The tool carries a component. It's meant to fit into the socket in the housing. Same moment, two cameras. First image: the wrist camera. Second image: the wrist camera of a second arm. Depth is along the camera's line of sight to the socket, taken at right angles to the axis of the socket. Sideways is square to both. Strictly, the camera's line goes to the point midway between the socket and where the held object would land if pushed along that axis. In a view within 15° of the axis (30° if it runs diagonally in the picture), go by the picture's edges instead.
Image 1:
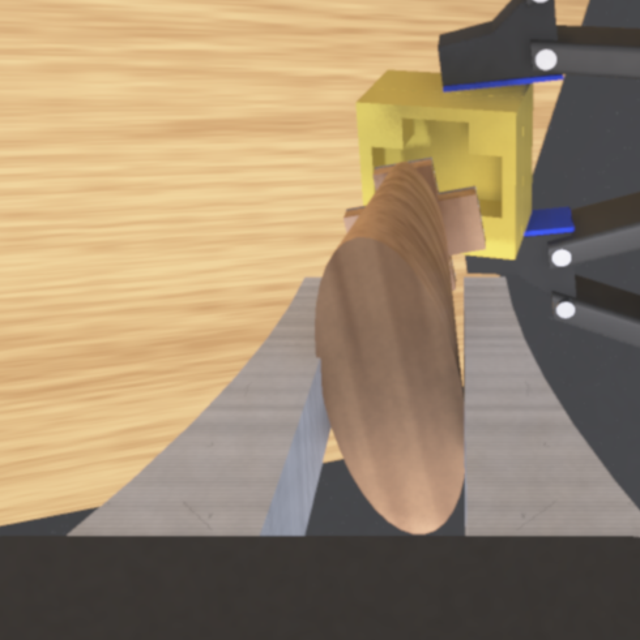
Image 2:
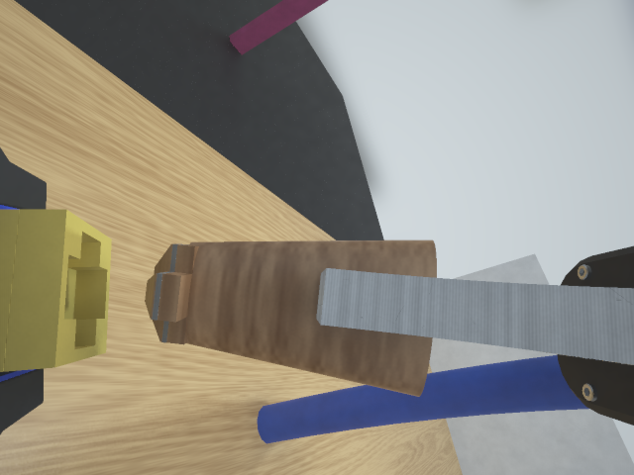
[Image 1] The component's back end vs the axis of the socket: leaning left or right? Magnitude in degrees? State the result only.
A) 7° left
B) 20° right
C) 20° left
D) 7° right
D

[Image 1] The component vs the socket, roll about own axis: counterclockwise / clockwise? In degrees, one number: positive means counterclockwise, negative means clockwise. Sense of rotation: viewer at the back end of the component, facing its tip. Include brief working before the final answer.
Across its tip, its midline runs from [388, 221] to [447, 210]
Matched to the socket, that would run from [387, 216] to [447, 216]
So it's rolled about 10° counterclockwise
=> 10

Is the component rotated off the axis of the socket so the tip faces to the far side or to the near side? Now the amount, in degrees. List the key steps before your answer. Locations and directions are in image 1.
Tip at [417, 216]
50 mm back along its center line: [403, 312]
If it were straight, that would be at [334, 353]
The difference has a component of 63.0 px to the near side
At about 4.96 px/mm, that's 63.0 / 4.96 = 12.7 mm
Its back end leans asin(12.7 / 50) = 15° that way, so its tip points to the far side
=> Far side, 15°

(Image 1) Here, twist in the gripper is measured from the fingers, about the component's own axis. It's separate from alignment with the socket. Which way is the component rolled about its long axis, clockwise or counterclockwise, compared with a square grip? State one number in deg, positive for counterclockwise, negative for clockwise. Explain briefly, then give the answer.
Across its tip, its midline runs from [388, 221] to [447, 210]
Square in the fingers, that would run from [387, 216] to [447, 216]
So it's rolled about 10° counterclockwise
=> 10

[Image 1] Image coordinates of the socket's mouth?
[436, 182]

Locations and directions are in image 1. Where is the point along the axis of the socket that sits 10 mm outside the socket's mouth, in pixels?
[425, 201]

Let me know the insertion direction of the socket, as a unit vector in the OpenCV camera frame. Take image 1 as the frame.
[0.23, -0.43, 0.87]

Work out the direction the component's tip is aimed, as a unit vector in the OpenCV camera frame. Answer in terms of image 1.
[0.00, -0.29, 0.96]

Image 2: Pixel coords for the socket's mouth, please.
[89, 290]

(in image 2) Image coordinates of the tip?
[156, 288]

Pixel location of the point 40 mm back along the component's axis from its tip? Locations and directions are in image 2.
[296, 303]

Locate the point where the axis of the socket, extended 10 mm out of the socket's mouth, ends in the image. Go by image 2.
[128, 289]

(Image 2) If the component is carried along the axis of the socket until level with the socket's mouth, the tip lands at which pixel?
[88, 291]

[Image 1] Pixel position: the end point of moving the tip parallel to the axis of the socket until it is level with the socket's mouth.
[438, 181]
